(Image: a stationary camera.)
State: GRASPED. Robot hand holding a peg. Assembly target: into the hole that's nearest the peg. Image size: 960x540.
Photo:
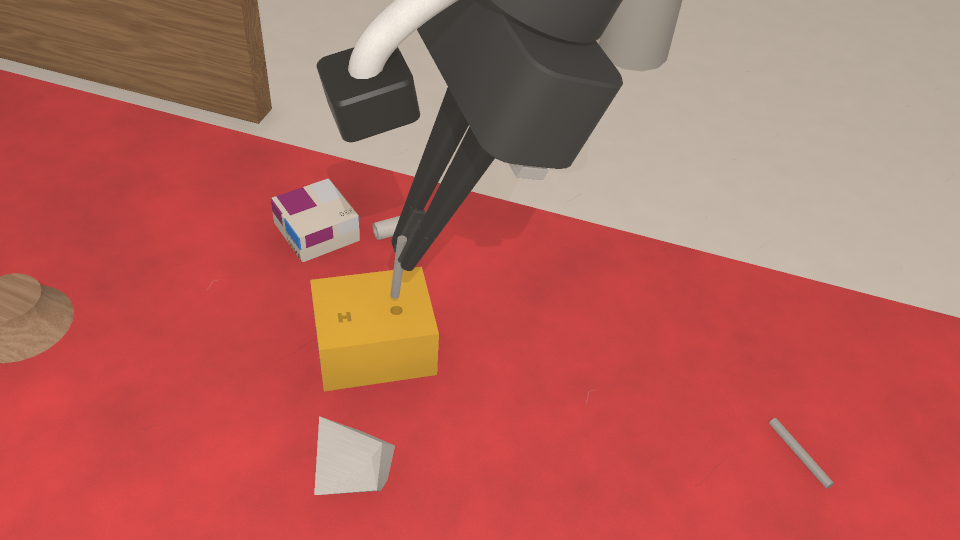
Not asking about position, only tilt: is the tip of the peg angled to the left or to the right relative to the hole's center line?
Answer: Left
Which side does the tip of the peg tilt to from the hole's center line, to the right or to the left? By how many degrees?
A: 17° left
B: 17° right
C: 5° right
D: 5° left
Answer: D
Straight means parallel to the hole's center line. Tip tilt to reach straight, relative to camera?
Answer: 3° toward the camera.
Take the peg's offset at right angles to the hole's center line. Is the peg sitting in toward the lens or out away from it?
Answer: out
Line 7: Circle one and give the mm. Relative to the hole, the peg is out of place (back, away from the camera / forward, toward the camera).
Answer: Back, away from the camera, 2.8 mm
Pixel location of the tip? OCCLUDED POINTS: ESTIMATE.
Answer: [394, 295]
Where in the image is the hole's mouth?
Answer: [396, 310]
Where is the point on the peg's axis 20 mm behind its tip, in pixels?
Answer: [398, 271]
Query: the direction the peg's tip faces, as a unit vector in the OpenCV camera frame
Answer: [-0.16, 0.65, 0.74]
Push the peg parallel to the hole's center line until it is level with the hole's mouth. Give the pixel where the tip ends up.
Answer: [395, 306]
